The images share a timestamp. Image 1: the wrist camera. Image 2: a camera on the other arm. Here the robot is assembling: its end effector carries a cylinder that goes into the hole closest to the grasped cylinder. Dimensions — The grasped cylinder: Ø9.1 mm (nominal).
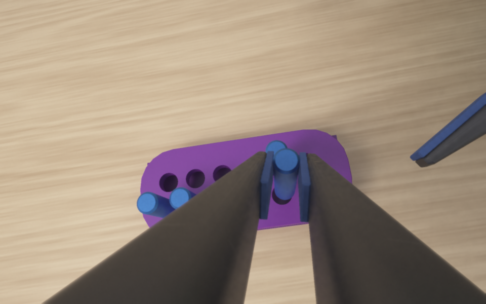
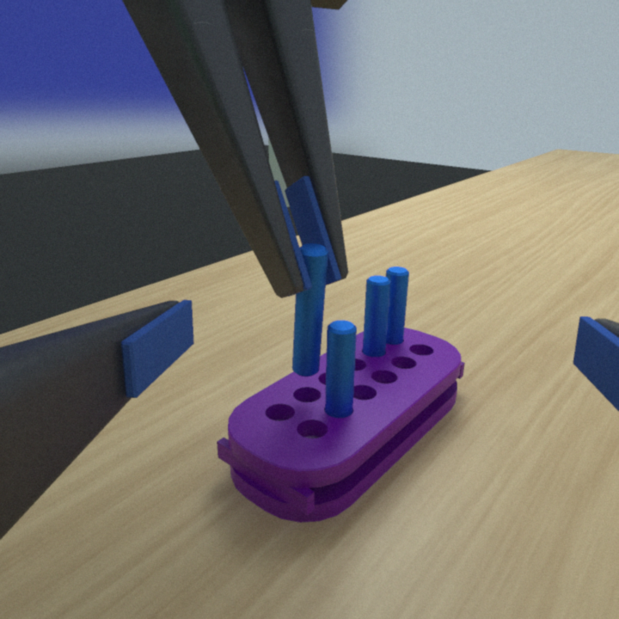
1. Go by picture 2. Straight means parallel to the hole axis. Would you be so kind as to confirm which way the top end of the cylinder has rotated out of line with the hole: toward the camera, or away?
Toward
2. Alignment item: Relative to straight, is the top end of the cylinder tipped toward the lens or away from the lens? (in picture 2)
The top end is tipped 4° toward the lens.
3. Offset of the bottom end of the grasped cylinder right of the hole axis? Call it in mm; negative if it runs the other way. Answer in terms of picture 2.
-0.6
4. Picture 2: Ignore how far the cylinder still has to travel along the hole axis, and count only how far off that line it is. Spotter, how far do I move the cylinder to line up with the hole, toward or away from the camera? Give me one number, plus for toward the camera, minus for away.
-1.3 mm
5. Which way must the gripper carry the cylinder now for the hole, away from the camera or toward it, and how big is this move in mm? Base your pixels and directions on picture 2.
Away from the camera, 1.3 mm.
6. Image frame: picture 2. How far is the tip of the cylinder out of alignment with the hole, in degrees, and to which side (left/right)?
3 degrees, left
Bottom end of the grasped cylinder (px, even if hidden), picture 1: [284, 190]
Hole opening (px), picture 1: [281, 194]
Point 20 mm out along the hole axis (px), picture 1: [281, 188]
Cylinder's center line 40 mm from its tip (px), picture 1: [286, 163]
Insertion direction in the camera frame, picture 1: [0.11, 0.25, 0.96]
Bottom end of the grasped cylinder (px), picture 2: [305, 370]
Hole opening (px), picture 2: [307, 394]
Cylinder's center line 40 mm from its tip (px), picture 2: [312, 259]
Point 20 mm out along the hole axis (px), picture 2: [307, 342]
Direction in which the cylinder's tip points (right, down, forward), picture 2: [-0.06, 0.88, 0.46]
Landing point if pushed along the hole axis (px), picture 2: [305, 396]
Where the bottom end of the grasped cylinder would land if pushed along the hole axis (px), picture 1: [284, 193]
